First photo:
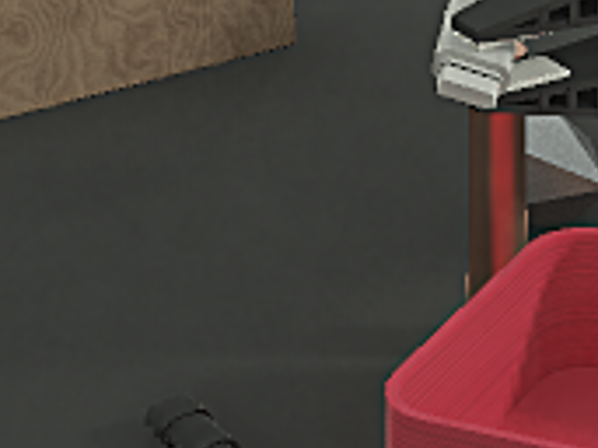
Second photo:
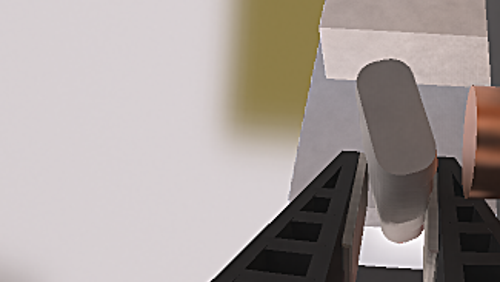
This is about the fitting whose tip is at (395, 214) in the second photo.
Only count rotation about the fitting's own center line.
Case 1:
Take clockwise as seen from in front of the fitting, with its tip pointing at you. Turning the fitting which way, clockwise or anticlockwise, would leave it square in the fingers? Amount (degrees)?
anticlockwise, 18.7°
